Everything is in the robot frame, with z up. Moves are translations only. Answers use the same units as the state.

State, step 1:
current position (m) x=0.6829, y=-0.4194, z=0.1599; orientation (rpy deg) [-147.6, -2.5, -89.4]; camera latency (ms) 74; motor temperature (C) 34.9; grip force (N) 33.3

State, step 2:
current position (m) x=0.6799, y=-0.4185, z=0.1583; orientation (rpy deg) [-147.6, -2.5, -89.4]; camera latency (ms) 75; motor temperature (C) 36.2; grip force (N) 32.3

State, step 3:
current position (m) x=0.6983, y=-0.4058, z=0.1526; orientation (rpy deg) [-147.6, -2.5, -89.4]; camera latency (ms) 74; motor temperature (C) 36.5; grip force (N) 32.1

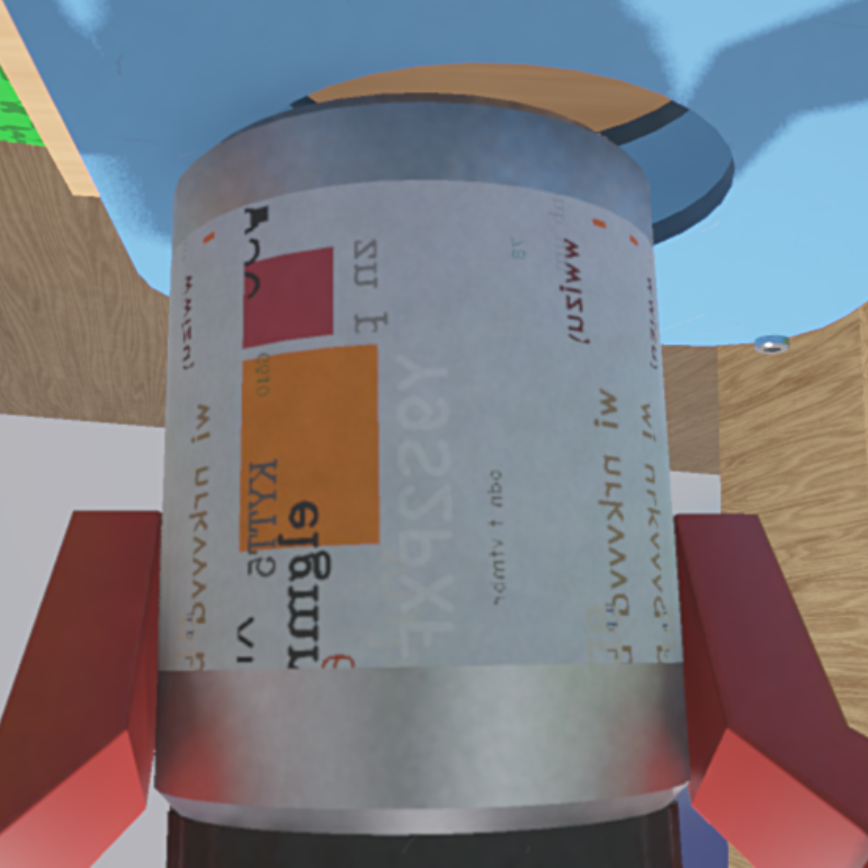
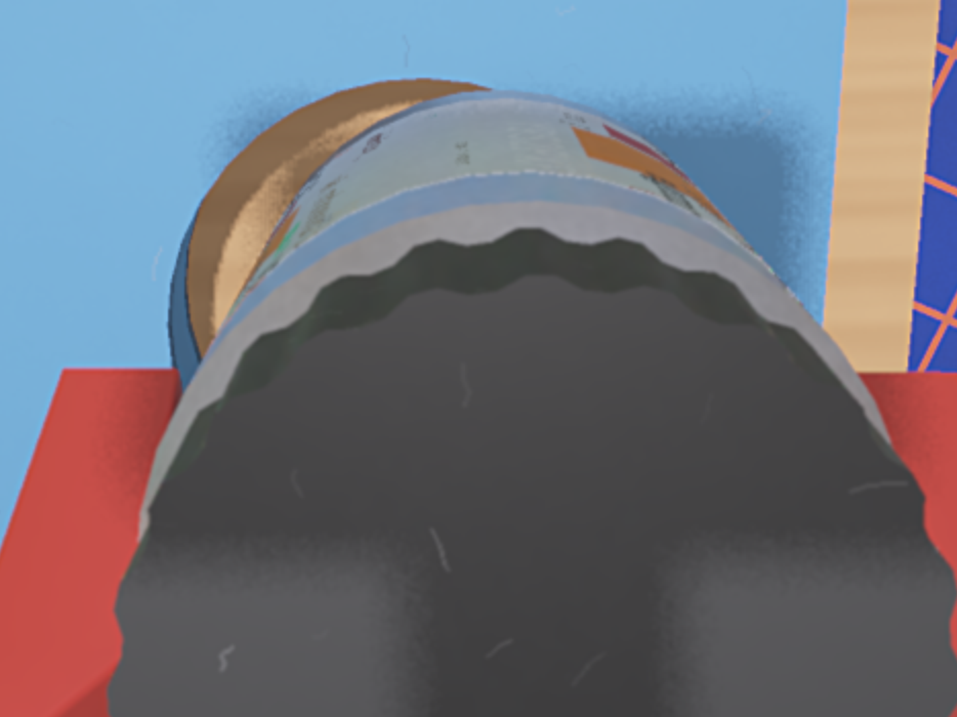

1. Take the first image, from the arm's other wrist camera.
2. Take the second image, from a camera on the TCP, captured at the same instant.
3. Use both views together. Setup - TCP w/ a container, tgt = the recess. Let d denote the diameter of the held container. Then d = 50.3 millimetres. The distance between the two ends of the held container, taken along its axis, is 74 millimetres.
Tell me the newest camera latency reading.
74 ms
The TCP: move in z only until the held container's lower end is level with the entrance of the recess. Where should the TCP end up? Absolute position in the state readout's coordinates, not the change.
x=0.6983, y=-0.4058, z=0.1511
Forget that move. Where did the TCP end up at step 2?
x=0.6799, y=-0.4185, z=0.1583
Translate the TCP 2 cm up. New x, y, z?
x=0.6983, y=-0.4058, z=0.1726
